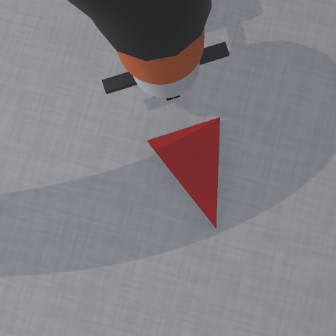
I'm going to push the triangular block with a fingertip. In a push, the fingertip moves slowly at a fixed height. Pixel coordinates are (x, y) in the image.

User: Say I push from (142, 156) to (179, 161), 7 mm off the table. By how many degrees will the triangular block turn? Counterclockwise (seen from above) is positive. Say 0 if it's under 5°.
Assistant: -20
